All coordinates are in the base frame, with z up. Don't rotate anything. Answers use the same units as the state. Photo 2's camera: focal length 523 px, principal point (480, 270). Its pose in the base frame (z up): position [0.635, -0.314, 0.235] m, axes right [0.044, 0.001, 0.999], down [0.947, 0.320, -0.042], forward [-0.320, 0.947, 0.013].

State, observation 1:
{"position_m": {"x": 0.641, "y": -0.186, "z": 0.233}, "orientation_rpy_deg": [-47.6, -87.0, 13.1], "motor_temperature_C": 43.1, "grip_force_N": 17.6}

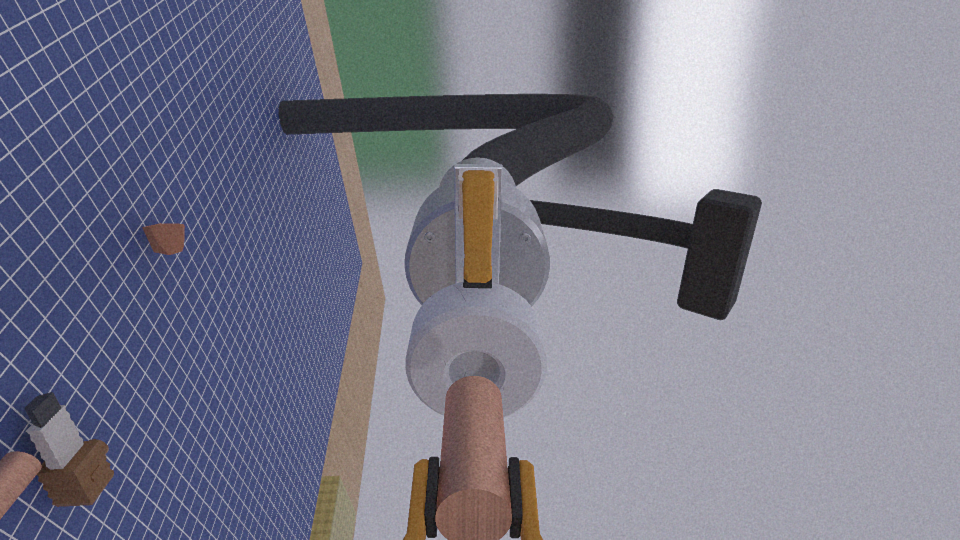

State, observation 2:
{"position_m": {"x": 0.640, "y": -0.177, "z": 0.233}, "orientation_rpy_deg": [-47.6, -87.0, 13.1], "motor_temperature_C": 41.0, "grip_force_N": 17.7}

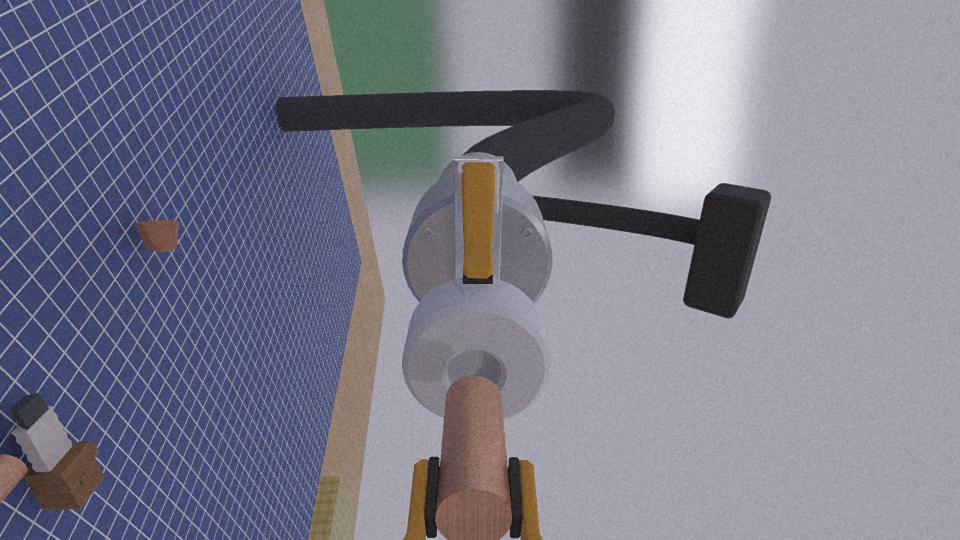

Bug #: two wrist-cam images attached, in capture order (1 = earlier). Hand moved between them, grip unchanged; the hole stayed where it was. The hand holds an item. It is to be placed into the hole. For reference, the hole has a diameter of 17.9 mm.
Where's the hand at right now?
{"x": 0.640, "y": -0.177, "z": 0.233}
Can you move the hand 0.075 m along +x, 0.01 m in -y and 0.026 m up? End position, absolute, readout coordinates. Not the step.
{"x": 0.715, "y": -0.187, "z": 0.259}
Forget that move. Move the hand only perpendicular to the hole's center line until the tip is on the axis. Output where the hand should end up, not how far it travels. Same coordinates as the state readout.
{"x": 0.644, "y": -0.173, "z": 0.233}
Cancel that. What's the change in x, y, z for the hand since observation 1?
{"x": -0.001, "y": 0.009, "z": 0.000}
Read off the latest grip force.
17.7 N
